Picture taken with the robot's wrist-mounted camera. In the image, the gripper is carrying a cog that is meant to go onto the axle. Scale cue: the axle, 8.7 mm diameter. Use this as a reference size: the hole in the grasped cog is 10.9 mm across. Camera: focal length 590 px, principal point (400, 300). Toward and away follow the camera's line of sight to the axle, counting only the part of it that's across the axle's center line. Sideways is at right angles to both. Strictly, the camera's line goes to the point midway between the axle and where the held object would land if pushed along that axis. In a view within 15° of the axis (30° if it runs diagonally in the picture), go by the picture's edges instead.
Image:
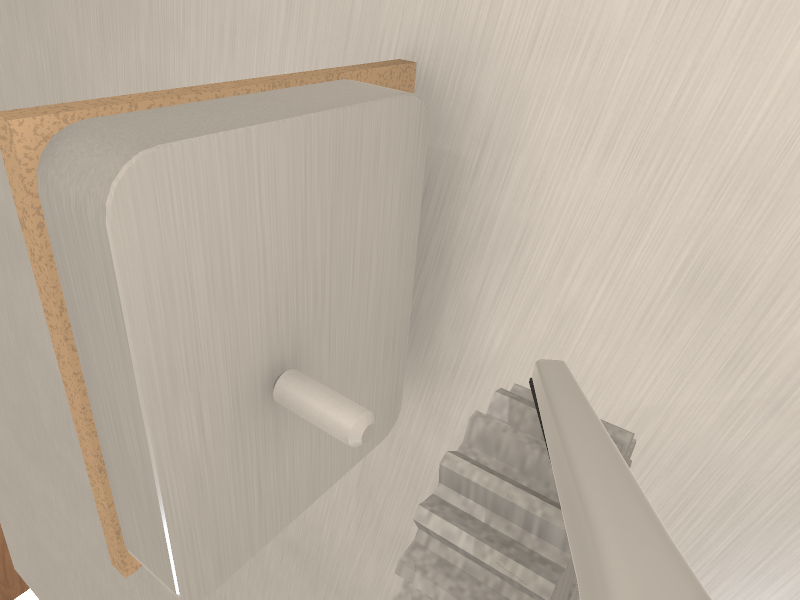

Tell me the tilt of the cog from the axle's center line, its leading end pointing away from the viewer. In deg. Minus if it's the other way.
1
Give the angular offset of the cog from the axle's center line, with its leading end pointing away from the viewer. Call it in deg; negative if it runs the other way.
1
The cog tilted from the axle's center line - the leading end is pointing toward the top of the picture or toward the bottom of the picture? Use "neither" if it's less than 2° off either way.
neither
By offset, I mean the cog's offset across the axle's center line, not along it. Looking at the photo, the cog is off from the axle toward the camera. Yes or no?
Yes
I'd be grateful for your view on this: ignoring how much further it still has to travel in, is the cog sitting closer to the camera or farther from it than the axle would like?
closer
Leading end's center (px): (467, 506)
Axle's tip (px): (368, 433)
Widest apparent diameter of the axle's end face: 23 px
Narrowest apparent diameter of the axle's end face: 9 px
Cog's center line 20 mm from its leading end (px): (568, 563)
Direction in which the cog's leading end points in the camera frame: [-0.81, -0.31, 0.49]
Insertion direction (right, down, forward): [-0.81, -0.35, 0.48]
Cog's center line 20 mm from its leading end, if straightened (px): (567, 566)
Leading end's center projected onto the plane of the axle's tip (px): (357, 440)
